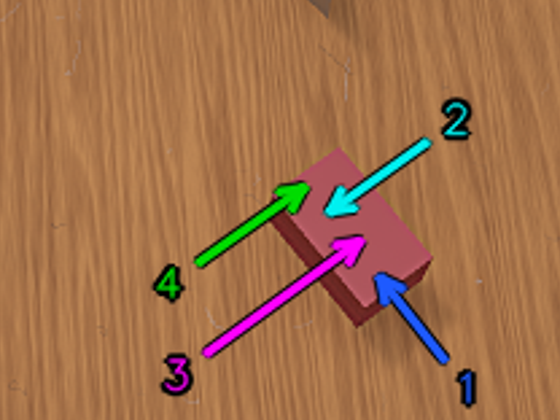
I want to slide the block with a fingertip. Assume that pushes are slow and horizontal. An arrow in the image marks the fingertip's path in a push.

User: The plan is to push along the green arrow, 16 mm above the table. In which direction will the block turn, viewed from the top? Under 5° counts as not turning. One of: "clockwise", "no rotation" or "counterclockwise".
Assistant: clockwise
